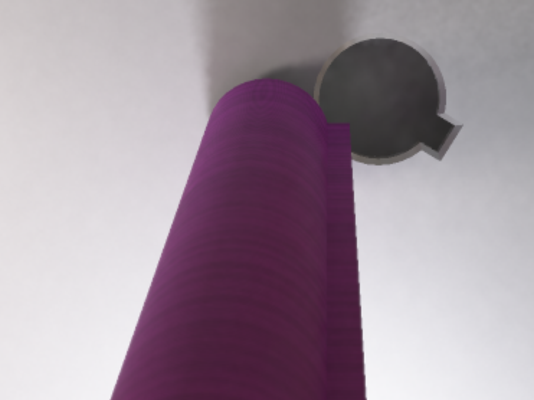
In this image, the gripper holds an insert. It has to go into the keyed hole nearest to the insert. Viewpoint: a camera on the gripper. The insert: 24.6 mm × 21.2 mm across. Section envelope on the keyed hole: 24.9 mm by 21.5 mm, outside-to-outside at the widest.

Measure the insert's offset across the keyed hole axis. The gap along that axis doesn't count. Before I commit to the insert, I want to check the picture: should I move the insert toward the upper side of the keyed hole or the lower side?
Move it toward the upper side in the picture.

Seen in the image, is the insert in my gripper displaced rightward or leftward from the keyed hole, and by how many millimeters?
Leftward, 19.6 mm

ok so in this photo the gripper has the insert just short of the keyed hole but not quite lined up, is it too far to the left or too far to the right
too far to the left

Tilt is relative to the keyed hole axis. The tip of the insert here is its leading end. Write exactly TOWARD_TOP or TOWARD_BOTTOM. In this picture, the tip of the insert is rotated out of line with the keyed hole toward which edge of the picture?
TOWARD_TOP

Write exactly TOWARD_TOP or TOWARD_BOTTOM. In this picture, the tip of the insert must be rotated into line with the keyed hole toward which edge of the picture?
TOWARD_BOTTOM

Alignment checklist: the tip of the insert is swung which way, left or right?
right

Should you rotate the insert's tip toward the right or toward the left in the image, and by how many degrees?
Toward the left, 2°

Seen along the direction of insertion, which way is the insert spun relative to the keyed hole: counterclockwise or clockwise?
It's spun counterclockwise.

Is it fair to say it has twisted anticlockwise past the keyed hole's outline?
Yes

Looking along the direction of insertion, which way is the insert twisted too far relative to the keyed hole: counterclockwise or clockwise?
counterclockwise
